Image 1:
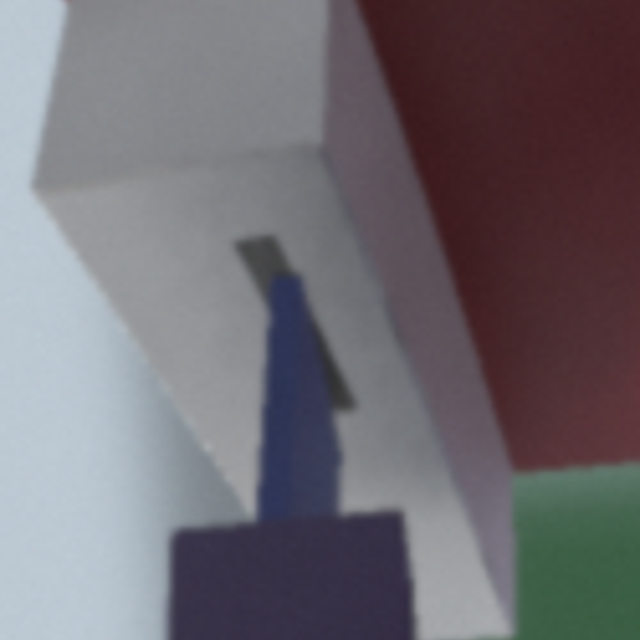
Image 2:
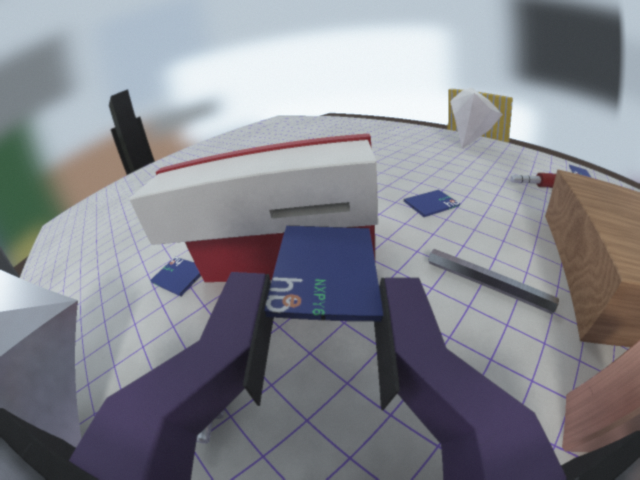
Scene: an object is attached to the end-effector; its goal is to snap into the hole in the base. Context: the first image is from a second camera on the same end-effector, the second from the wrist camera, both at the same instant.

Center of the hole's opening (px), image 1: (301, 332)
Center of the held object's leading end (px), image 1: (310, 369)
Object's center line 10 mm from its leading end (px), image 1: (304, 489)
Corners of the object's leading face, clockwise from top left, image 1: (270, 272), (302, 271), (342, 449), (316, 450)
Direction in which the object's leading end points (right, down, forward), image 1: [0.07, -0.90, 0.43]
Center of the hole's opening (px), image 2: (309, 210)
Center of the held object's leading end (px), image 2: (327, 229)
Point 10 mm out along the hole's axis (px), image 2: (306, 228)
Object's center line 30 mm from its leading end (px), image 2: (323, 310)
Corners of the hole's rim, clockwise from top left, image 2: (269, 209), (349, 202), (350, 211), (271, 218)
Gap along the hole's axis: 7.5 mm
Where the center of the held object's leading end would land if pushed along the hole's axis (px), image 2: (328, 216)
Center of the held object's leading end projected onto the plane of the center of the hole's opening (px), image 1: (313, 287)
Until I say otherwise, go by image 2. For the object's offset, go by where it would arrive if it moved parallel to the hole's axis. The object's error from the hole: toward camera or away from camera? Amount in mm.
Away from camera, 1.3 mm.
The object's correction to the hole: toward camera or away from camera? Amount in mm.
Toward camera, 1.3 mm.
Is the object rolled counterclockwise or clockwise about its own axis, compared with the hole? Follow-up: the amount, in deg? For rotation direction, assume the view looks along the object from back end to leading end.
Clockwise, 8°
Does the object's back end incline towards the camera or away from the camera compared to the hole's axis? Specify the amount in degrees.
0°
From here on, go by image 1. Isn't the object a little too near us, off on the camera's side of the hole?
Yes
